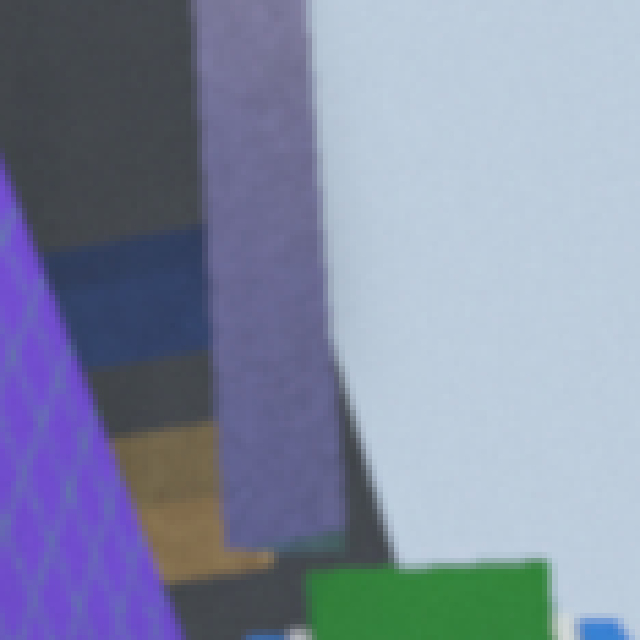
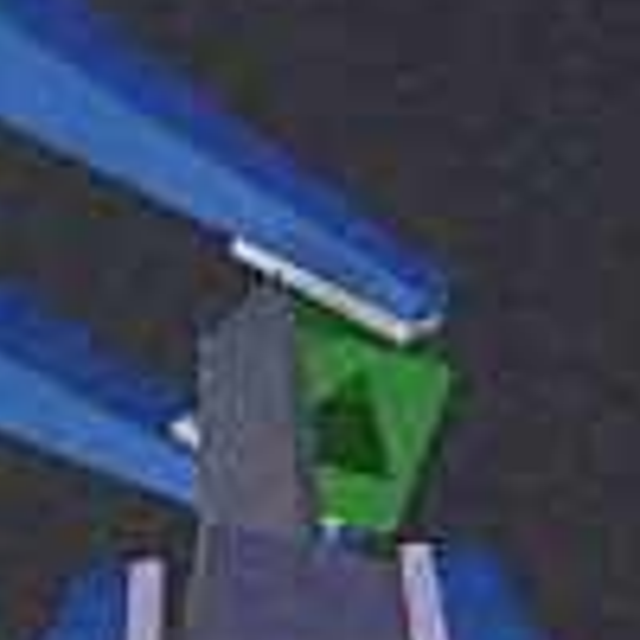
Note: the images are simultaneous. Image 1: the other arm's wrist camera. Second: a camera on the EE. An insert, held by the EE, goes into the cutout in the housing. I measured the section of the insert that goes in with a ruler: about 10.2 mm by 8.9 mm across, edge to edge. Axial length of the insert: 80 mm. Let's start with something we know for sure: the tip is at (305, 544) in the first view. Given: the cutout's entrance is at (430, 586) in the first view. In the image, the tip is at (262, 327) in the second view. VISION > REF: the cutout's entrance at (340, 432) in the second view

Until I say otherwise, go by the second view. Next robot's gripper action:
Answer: Tilt the insert's tail end 2 degrees away from the viewer, pivoting on its tip. Turn it 3 degrees clockwise, as seen from its tail end. Shift the insert 5.5 mm to the right and 12.6 mm away from the viewer. Then push it straight in.
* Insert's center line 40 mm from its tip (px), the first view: (272, 42)
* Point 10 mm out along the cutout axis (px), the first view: (422, 462)
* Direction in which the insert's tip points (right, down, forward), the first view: [0.08, 0.96, -0.26]
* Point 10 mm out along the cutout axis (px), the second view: (350, 481)
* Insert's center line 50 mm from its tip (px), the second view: (277, 587)
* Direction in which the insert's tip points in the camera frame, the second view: [-0.01, -0.36, 0.93]
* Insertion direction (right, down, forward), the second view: [-0.04, -0.39, 0.92]
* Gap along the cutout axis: 1.5 mm
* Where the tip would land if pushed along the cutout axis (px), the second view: (261, 320)
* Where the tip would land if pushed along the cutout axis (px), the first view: (306, 565)

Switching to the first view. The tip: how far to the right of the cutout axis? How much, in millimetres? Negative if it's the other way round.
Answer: -9.2

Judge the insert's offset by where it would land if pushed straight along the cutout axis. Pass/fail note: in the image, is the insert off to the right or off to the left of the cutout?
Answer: Off to the left
